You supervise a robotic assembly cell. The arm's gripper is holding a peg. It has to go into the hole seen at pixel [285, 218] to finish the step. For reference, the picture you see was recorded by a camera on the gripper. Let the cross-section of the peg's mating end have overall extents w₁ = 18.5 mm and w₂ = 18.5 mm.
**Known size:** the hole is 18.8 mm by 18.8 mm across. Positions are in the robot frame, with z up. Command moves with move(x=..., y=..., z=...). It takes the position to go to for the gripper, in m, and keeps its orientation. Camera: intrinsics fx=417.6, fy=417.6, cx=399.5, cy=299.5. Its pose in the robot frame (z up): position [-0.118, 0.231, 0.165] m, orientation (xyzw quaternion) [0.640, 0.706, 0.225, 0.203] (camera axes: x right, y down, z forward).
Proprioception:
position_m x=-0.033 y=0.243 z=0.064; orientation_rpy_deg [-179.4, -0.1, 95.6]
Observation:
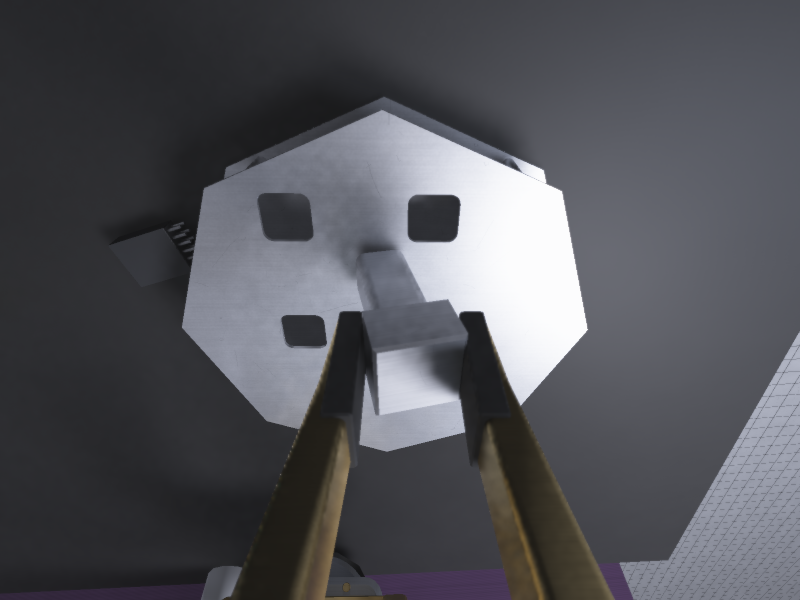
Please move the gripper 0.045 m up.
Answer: move(x=-0.033, y=0.243, z=0.109)
